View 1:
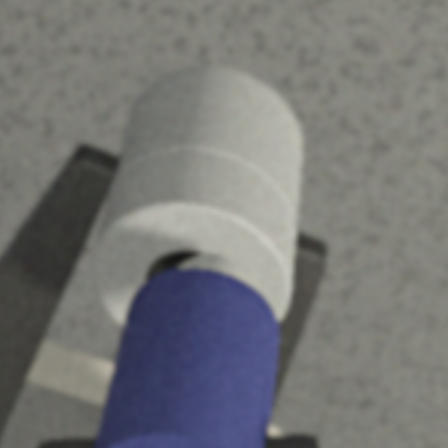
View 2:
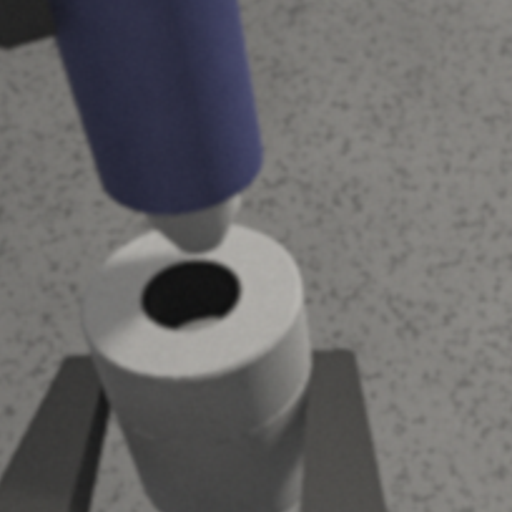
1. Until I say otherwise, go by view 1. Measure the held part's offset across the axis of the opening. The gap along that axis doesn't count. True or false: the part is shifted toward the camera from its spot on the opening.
True
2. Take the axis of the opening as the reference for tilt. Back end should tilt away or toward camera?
away
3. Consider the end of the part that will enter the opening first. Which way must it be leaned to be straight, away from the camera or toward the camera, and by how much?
Toward the camera, 2°
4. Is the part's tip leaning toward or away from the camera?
It's leaning away from the camera.
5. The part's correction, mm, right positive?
-2 mm
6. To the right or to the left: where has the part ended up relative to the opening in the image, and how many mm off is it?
To the right, 2 mm
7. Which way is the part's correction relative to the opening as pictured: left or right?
Left
